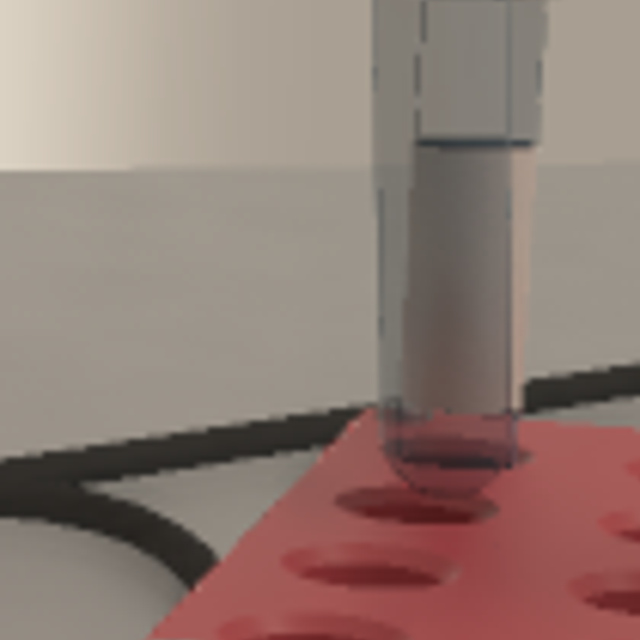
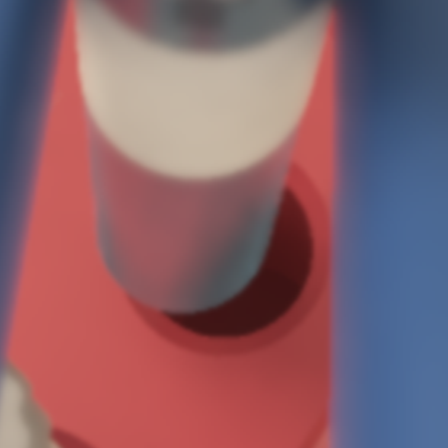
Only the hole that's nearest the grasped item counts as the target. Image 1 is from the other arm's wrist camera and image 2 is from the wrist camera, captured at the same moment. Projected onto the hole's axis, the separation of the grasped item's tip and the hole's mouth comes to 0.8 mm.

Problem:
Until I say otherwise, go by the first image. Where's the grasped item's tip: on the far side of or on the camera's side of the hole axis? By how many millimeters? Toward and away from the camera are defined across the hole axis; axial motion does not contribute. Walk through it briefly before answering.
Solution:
Tip at (448, 496), hole at (416, 504)
Gap along the axis ≈ 0.8 mm
Pushed straight in, it lands at (448, 504)
Its miss has a component of 2.5 px away from the camera
Scale that way ≈ 2.33 px/mm
Offset = 2.5 / 2.33 = 1.1 mm
Answer: 1.1 mm to the far side
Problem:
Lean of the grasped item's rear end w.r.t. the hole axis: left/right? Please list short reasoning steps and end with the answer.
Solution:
Tip at (448, 496)
30 mm back along its center line: (442, 193)
If it were straight, that would be at (466, 191)
The difference has a component of 24.0 px left
At about 10.65 px/mm, that's 24.0 / 10.65 = 2.3 mm
Its rear end leans asin(2.3 / 30) = 4° that way, so its tip points right
Answer: left
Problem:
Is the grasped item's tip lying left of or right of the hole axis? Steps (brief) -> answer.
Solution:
Tip at (448, 496), hole at (416, 504)
Gap along the axis ≈ 0.8 mm
Pushed straight in, it lands at (448, 504)
Its miss has a component of 31.2 px right
Scale that way ≈ 10.38 px/mm
Offset = 31.2 / 10.38 = 3.0 mm
Answer: right
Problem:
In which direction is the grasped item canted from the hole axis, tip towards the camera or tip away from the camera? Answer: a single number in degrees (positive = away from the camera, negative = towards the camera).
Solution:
2
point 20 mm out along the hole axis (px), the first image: (428, 303)
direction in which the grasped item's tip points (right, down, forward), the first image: [0.07, 0.97, 0.25]
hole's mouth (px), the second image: (224, 245)
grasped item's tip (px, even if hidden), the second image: (181, 238)
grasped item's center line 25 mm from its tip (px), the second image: (187, 171)
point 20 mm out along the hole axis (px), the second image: (209, 192)
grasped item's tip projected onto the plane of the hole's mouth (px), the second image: (181, 240)
